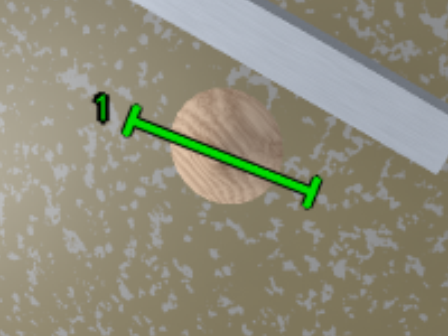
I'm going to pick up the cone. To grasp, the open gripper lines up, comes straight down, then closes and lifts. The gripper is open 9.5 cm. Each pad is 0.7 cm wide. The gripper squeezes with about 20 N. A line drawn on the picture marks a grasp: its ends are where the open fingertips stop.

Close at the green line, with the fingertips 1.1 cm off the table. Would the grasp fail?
Yes.
